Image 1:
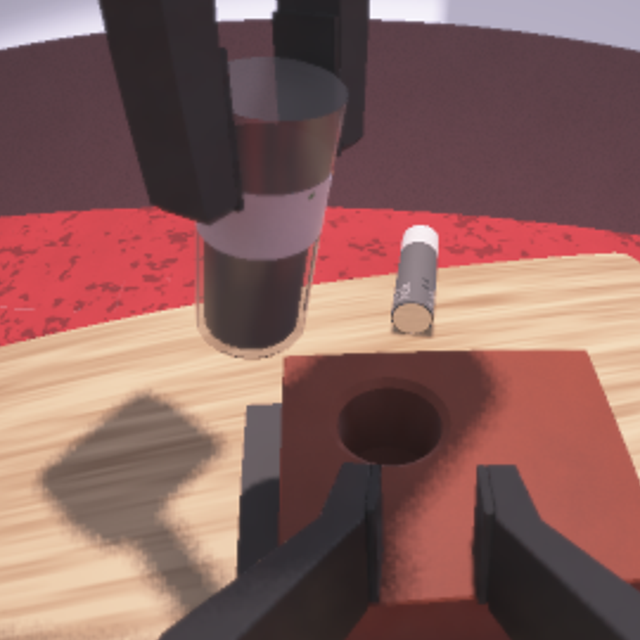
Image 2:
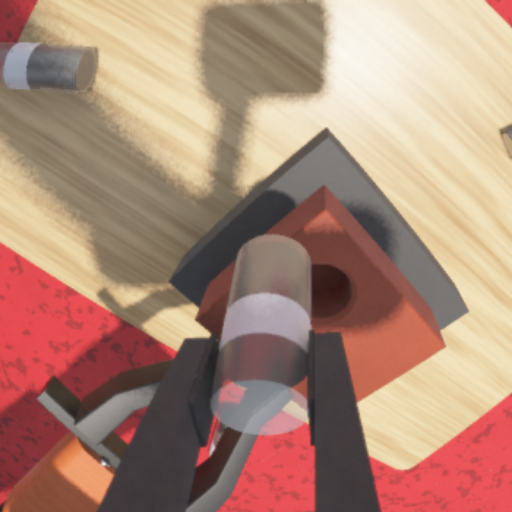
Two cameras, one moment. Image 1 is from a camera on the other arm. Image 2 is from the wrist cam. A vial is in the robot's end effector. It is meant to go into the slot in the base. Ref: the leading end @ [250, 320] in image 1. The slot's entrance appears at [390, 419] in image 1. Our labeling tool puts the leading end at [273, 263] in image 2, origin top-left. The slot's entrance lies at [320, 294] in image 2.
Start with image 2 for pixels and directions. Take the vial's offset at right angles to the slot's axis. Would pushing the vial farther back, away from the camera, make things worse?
No
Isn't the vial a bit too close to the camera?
Yes
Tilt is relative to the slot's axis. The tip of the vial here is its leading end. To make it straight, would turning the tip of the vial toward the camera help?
No
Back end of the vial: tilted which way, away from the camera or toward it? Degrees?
Away from the camera, 12°
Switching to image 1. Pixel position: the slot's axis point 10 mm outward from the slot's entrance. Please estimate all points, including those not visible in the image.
[391, 390]
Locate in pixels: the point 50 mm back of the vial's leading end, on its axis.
[269, 124]
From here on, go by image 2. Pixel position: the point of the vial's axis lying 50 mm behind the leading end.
[262, 385]
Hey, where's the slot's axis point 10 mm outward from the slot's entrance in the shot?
[321, 306]
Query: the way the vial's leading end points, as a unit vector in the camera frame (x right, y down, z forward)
[-0.02, -0.75, 0.66]
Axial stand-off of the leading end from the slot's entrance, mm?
28 mm
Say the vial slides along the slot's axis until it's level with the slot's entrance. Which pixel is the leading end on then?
[279, 231]
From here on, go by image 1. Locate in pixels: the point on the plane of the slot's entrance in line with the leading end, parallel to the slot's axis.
[262, 406]
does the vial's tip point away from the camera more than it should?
yes
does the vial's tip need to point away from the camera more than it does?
no
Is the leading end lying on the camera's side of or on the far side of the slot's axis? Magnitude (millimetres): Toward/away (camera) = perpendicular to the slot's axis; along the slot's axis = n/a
Far side, 7 mm
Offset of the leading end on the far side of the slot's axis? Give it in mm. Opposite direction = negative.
7
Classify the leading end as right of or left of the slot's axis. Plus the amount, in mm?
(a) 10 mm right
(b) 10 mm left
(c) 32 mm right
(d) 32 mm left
d
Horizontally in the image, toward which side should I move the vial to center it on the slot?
The right.
